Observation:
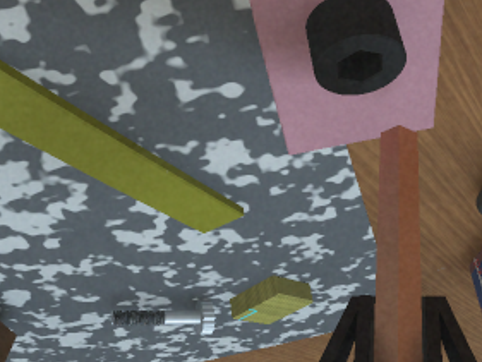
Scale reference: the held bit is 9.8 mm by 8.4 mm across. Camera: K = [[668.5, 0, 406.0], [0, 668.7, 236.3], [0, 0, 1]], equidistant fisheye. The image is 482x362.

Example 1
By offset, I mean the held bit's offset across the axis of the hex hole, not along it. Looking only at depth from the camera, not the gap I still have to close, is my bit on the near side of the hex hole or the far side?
It's on the far side.

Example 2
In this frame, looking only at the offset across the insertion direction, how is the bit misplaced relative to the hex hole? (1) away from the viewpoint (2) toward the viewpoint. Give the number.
1

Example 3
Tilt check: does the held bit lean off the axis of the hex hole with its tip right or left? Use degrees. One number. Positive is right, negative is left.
10.5

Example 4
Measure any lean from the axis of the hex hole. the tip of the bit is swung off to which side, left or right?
right

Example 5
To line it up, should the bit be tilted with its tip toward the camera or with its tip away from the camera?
Tilt it 16.6° with its tip toward the camera.

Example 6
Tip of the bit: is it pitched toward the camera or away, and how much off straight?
Away, 16.6°
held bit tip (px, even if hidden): (399, 139)
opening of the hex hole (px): (361, 67)
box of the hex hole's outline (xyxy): [338, 51, 382, 82]
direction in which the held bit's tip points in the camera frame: [0.00, -0.77, 0.63]
